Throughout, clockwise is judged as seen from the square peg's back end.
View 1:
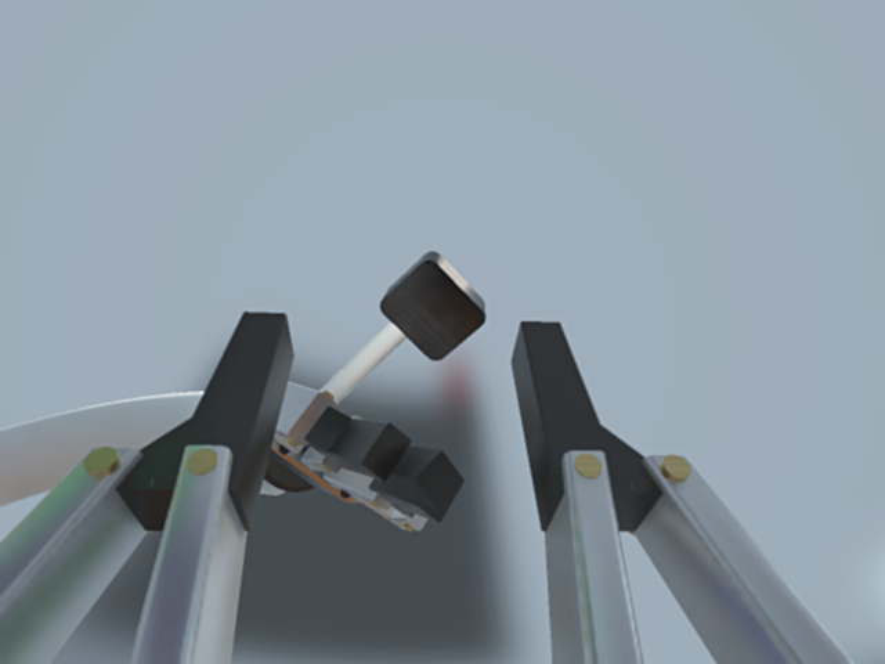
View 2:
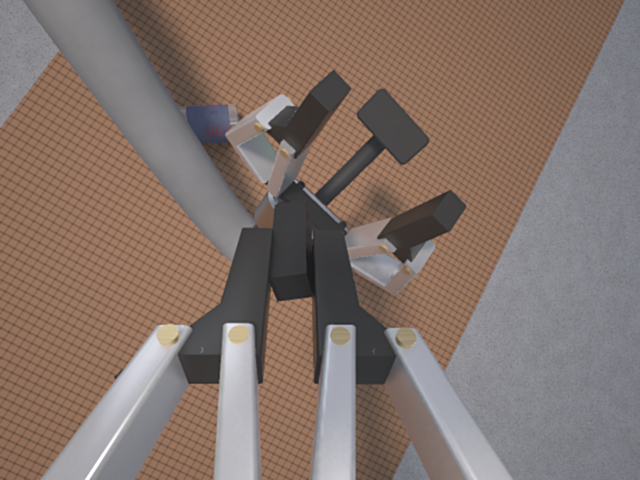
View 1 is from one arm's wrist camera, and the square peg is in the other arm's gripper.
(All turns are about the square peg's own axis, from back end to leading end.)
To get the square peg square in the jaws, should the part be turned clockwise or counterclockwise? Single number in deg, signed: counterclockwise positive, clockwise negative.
-13.5
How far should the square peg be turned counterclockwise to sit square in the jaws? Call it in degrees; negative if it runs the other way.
-13.5
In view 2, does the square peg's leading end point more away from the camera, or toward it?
Away
